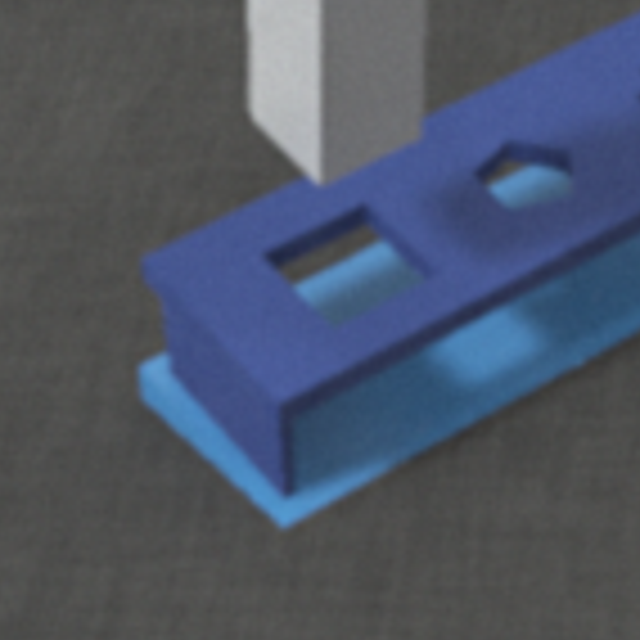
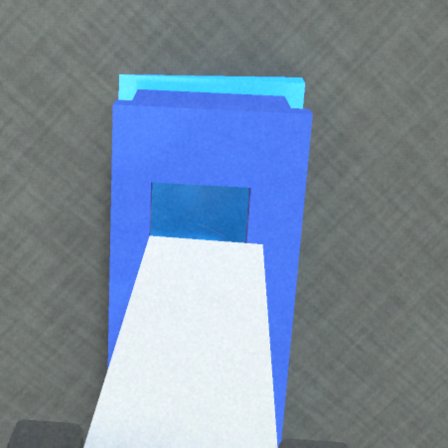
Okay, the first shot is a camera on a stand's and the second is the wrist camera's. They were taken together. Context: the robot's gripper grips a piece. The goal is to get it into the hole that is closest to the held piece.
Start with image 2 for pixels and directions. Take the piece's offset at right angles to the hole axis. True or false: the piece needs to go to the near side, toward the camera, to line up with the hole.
False

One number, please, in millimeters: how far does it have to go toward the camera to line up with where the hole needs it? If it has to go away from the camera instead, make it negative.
-1.0 mm

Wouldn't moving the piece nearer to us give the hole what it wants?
No

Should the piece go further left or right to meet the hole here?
left

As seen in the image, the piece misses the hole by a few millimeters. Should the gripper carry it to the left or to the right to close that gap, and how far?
To the left, 1.4 mm

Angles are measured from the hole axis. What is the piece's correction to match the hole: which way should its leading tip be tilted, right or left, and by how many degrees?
Left, 3 degrees

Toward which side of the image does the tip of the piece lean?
Right

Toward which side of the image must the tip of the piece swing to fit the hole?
Left
